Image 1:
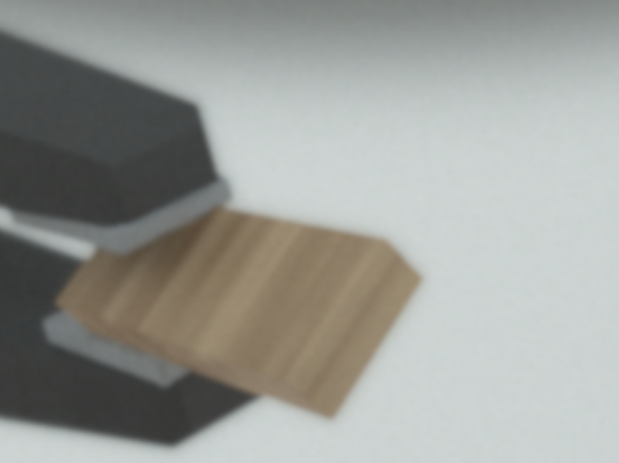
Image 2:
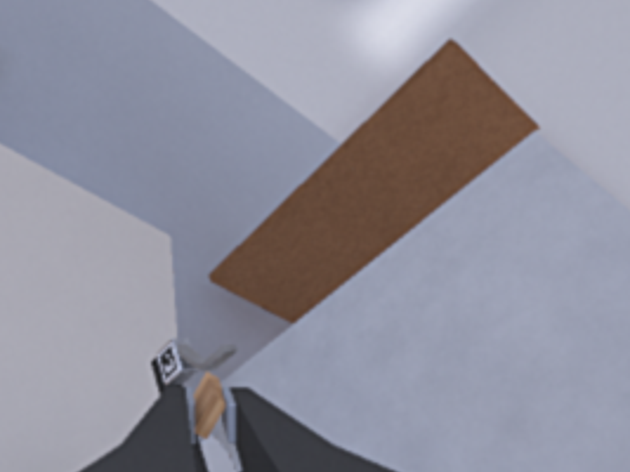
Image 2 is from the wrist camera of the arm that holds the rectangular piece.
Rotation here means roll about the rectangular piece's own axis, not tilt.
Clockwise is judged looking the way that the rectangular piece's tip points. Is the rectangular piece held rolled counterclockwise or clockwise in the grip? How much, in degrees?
30° clockwise

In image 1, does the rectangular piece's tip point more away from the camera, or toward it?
toward

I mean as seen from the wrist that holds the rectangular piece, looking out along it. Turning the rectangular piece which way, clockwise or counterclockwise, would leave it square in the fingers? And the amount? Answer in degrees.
30° counterclockwise

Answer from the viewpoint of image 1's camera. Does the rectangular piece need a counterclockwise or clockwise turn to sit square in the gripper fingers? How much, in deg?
30° clockwise
